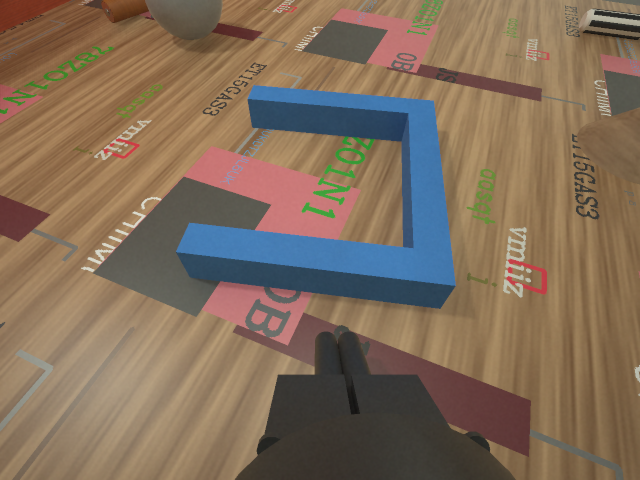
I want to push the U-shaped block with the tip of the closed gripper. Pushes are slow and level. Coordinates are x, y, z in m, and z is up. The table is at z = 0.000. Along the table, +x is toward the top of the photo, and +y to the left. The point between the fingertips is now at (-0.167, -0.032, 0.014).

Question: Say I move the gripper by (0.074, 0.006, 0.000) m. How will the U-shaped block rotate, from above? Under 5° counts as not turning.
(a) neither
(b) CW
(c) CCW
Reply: b
